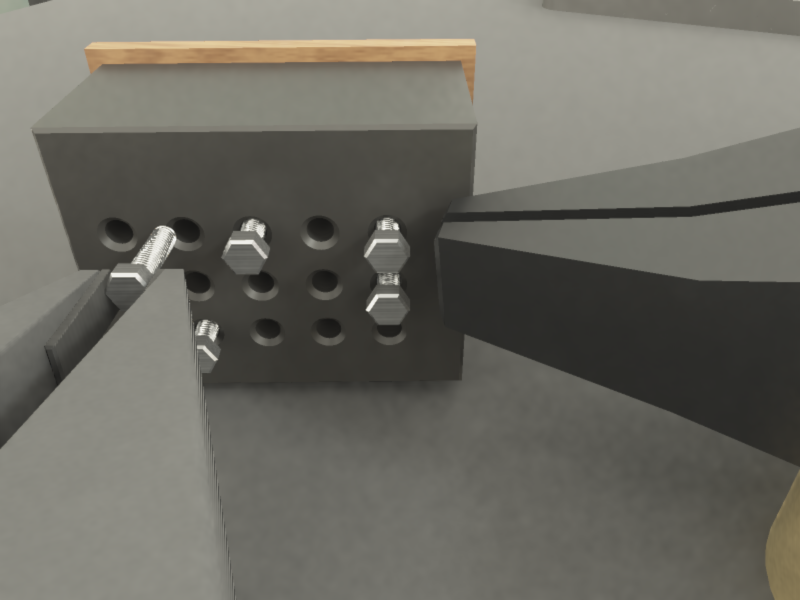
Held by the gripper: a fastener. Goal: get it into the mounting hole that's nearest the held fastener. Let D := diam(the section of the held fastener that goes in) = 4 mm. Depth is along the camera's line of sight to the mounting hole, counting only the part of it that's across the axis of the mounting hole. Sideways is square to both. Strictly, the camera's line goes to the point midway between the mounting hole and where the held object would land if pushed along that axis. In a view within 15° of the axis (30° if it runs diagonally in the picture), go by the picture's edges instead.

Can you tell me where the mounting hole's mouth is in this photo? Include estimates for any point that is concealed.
[184, 234]
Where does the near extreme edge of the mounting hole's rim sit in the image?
[190, 223]
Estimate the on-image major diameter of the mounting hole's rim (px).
29
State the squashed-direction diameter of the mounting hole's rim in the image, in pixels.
23
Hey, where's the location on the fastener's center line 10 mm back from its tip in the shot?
[146, 265]
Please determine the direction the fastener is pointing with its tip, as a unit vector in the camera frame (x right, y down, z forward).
[-0.01, -0.52, 0.86]
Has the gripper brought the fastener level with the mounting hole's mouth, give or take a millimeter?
yes
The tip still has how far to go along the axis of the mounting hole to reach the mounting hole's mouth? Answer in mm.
0.3 mm
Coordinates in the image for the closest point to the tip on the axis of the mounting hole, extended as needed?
[184, 235]
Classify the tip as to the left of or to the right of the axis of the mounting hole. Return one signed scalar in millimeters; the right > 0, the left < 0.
-2.6
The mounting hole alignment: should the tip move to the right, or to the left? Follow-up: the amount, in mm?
2.6 mm right
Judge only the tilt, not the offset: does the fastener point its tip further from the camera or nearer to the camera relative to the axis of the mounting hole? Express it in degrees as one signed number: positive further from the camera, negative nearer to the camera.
4
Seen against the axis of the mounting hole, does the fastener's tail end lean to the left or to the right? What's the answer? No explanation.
left
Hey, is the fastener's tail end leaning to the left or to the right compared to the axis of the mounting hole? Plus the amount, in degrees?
2 degrees left
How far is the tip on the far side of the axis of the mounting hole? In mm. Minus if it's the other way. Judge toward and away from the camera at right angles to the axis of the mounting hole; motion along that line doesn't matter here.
1.9
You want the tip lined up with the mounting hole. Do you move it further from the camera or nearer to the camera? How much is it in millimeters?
1.9 mm nearer
